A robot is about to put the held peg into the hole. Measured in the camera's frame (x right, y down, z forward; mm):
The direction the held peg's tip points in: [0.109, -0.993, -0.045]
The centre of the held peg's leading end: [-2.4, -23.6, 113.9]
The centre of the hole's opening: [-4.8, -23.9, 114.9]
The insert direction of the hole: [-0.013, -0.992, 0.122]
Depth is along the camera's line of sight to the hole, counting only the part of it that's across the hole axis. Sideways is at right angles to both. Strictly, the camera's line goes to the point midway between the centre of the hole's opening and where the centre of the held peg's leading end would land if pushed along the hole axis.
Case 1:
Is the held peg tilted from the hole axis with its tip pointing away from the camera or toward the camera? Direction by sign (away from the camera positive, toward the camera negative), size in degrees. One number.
-9.8

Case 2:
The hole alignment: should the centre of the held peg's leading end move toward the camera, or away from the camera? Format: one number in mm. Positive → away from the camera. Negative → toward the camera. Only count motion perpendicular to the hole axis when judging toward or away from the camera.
1.1

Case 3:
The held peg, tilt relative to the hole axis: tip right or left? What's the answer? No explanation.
Right

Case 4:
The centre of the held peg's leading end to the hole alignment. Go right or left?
Left
